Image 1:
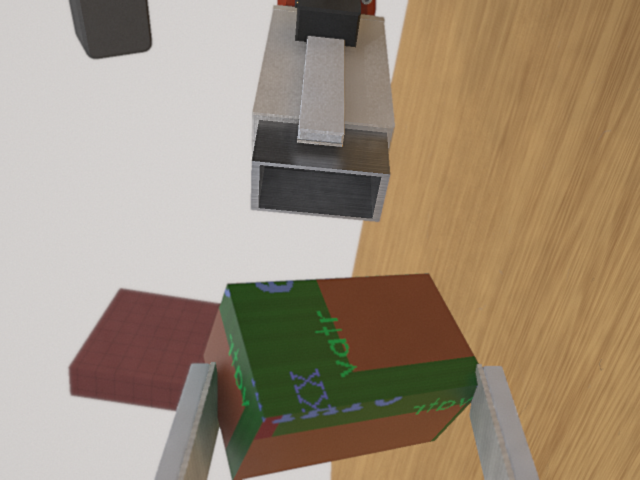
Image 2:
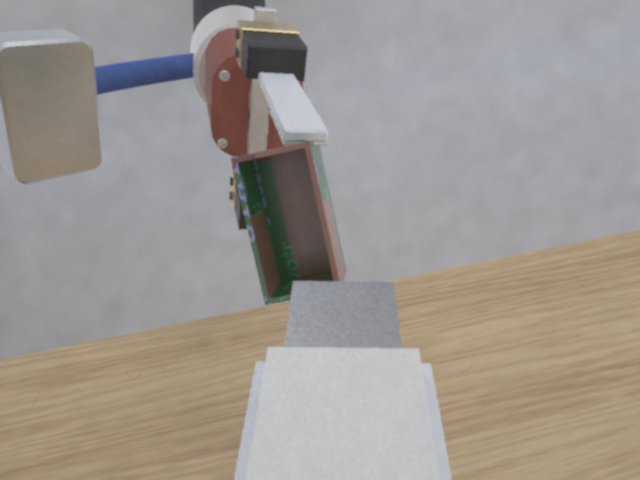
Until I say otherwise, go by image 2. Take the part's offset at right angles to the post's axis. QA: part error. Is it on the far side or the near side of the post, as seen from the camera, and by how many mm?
Far side, 2.0 mm

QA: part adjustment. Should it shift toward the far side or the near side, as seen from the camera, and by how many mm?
Near side, 2.0 mm

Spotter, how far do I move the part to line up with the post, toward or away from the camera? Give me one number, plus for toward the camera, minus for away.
+2.0 mm

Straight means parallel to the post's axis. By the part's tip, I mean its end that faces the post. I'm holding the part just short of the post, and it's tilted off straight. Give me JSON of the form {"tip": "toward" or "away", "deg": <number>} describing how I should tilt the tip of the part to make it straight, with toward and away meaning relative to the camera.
{"tip": "away", "deg": 20.0}

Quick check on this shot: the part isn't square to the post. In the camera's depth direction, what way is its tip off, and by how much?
Toward the camera, 20.0°

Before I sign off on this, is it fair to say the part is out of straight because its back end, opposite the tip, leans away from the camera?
Yes

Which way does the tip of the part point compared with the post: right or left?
Left

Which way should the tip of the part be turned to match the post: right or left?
Right

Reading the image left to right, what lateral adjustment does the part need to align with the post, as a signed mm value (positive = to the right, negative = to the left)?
+17.9 mm

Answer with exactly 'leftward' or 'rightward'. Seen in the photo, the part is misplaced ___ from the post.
leftward
